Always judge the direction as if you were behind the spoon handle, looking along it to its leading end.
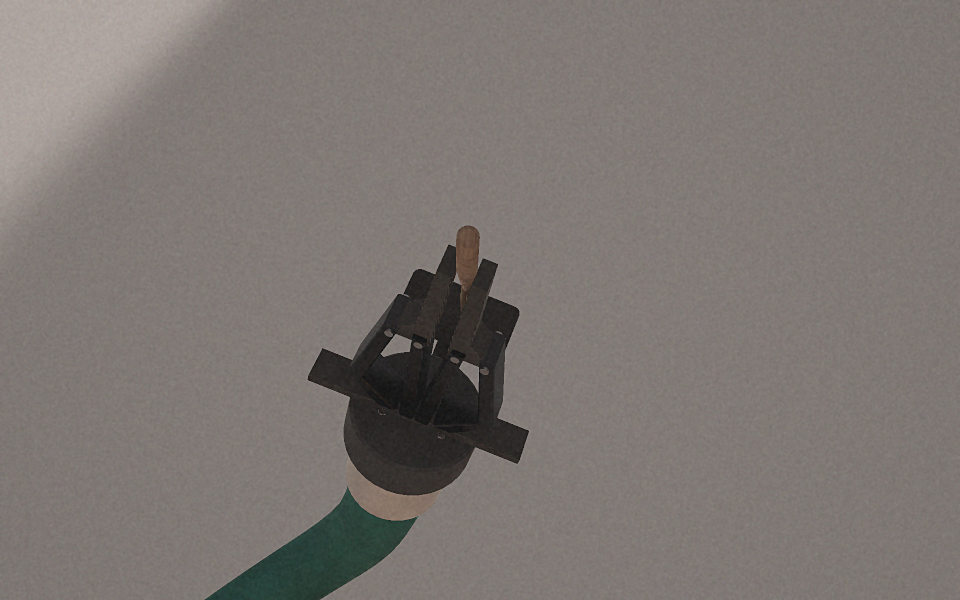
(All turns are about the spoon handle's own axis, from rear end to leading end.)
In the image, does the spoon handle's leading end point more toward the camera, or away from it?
Toward

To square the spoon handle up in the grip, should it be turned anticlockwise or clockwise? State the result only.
Anticlockwise

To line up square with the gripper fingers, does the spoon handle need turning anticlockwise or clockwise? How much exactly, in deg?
Anticlockwise, 17.6°
